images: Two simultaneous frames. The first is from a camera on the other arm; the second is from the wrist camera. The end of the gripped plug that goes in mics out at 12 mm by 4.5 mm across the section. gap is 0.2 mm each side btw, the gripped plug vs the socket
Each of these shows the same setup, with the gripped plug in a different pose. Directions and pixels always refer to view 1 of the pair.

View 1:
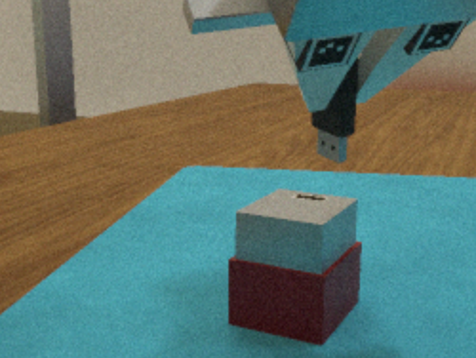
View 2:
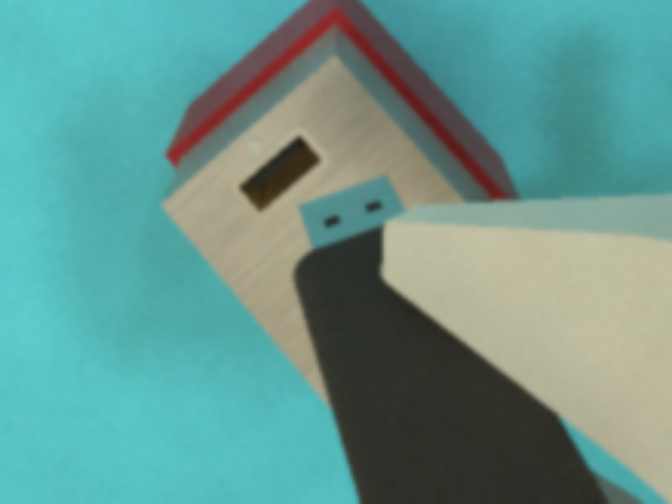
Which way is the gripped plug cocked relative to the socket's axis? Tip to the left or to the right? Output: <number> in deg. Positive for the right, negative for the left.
0
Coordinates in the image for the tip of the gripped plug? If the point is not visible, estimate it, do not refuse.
(331, 157)
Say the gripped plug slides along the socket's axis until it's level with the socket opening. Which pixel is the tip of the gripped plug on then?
(329, 202)

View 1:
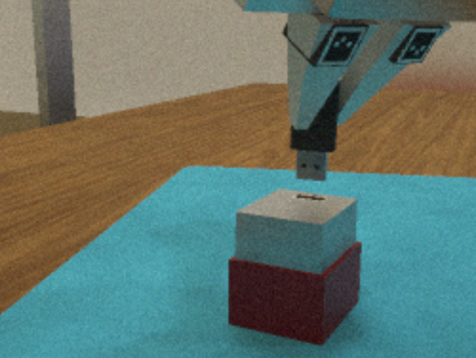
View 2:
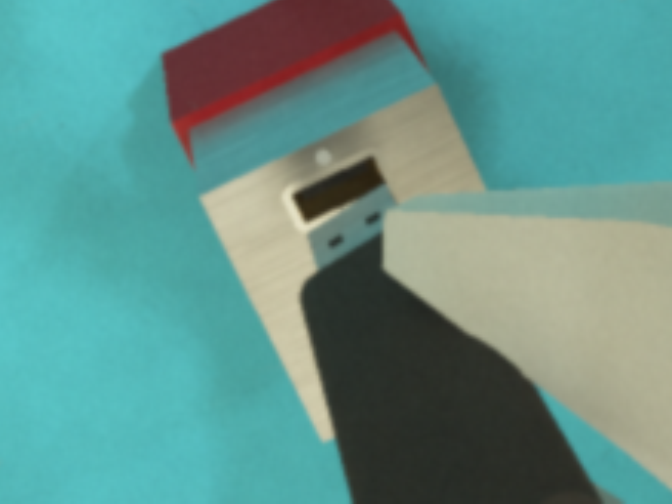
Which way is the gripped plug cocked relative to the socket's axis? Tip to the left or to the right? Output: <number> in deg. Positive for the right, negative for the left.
-1
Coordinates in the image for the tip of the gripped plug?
(310, 179)
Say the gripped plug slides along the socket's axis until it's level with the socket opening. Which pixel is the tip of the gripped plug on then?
(310, 197)

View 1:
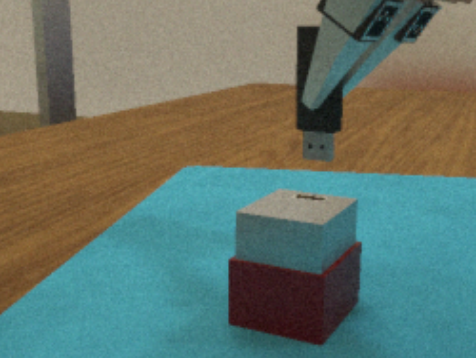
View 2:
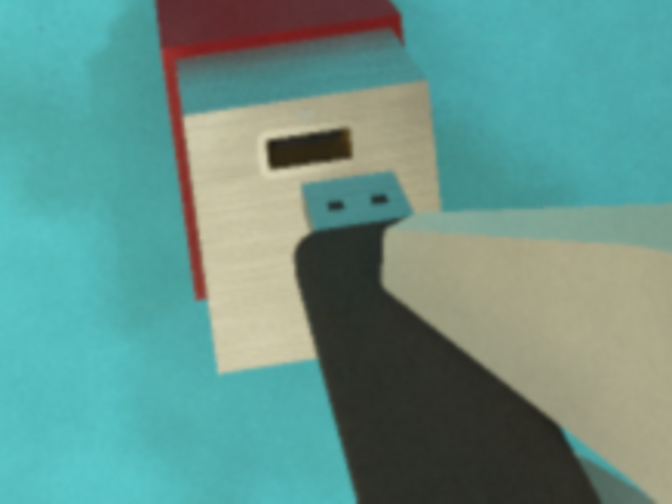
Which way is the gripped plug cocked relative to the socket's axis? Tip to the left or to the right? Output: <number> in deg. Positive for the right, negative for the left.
1
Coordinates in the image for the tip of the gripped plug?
(318, 159)
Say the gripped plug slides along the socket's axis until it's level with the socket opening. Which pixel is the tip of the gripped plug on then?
(316, 196)

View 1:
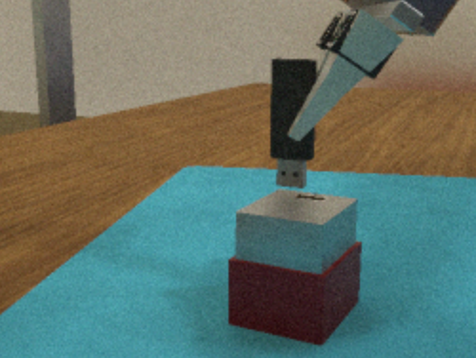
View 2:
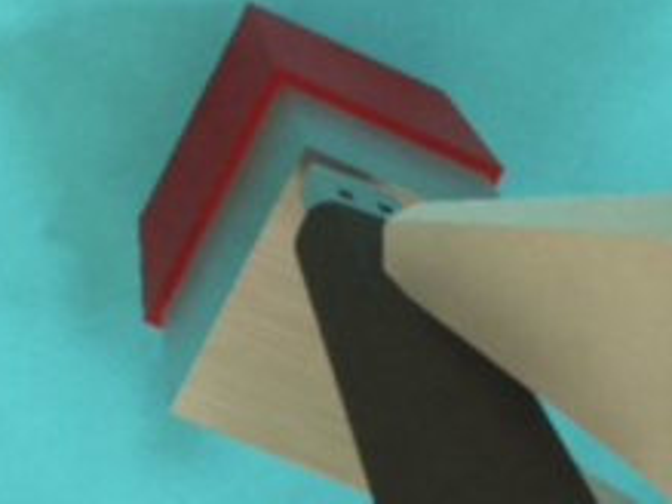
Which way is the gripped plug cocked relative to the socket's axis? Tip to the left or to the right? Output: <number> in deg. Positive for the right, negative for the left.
0
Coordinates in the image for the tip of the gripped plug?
(291, 186)
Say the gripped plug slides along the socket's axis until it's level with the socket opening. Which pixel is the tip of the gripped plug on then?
(291, 191)

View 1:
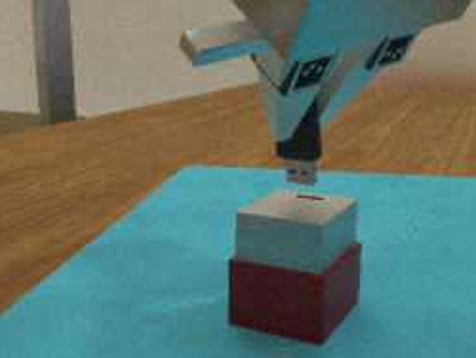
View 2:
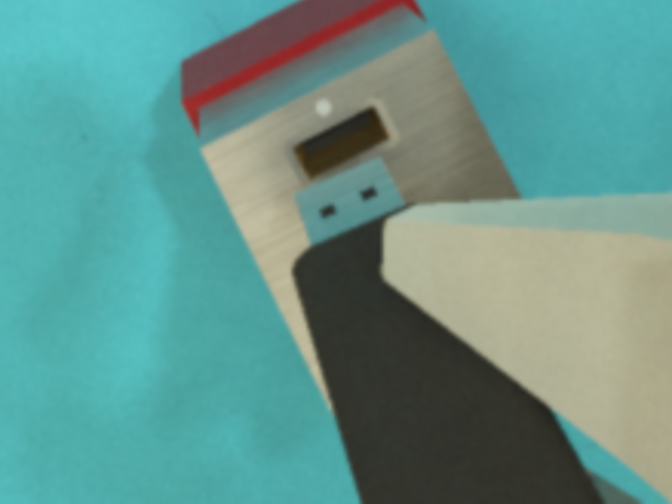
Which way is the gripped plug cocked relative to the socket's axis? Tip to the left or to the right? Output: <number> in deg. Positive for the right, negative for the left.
7
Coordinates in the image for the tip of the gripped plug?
(302, 182)
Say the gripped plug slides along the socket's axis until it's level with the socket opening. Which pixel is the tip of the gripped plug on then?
(302, 198)

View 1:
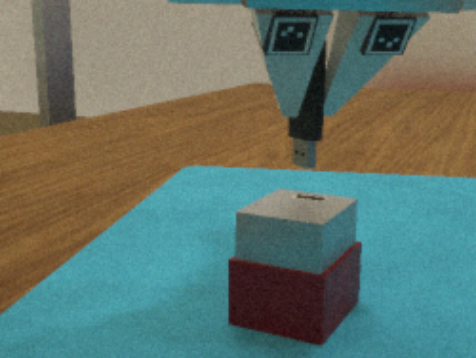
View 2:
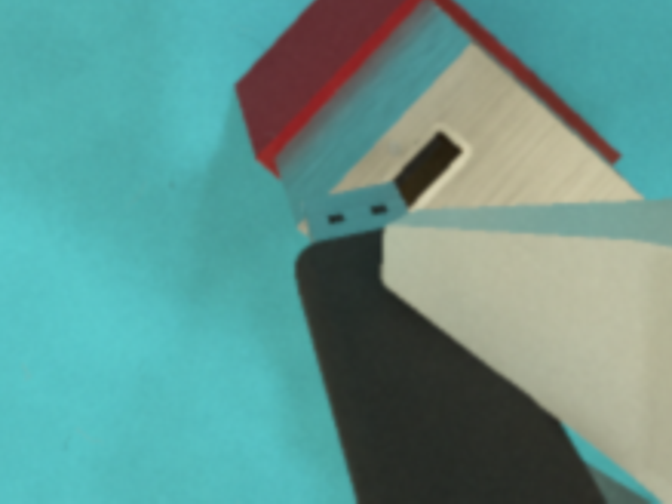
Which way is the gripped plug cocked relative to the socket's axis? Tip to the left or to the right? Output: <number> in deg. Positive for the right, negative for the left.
-1
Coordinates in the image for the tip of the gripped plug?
(303, 166)
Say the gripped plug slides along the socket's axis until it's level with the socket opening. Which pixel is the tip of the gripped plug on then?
(303, 190)
